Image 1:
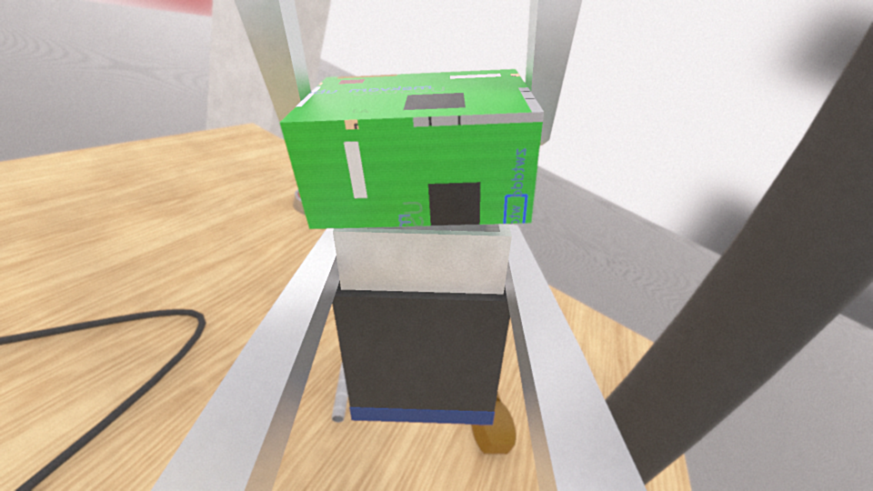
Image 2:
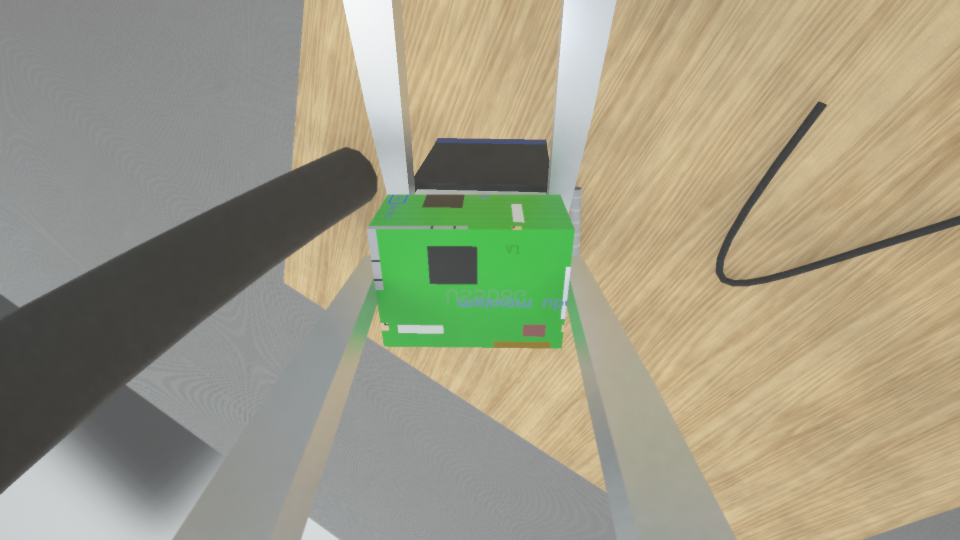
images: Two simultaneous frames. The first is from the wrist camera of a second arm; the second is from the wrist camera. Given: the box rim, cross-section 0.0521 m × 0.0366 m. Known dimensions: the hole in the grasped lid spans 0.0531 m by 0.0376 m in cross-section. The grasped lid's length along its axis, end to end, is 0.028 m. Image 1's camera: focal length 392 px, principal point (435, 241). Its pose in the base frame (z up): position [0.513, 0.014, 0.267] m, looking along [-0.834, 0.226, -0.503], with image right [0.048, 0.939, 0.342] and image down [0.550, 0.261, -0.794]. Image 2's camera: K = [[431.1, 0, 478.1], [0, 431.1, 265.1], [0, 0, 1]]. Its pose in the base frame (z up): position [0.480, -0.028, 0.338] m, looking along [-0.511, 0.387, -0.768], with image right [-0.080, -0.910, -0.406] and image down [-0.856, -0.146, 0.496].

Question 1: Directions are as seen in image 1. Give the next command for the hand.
Tilt the grasped lid's back end 4° right, pivoting on its leading end. Move the grasped lid 0.6 mm right and 8.6 mm farther from the camera. Then push it straight on.
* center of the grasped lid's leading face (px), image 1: (422, 188)
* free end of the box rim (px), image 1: (424, 204)
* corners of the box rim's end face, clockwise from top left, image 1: (356, 179), (498, 182), (511, 236), (332, 231)
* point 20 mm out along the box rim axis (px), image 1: (425, 145)
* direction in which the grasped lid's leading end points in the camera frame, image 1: [0.05, 0.81, 0.58]
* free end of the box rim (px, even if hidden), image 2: (476, 257)
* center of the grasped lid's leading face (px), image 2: (474, 250)
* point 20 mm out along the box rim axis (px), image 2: (471, 286)
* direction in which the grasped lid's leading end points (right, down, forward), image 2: [0.02, -0.49, 0.87]
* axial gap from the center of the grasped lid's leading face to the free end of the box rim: 9.7 mm
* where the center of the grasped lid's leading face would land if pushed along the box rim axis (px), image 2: (476, 237)
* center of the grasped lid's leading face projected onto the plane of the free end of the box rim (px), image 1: (422, 217)
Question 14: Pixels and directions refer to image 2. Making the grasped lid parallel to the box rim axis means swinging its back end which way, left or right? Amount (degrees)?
left, 3°
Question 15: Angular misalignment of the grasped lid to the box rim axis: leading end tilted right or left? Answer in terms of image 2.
left
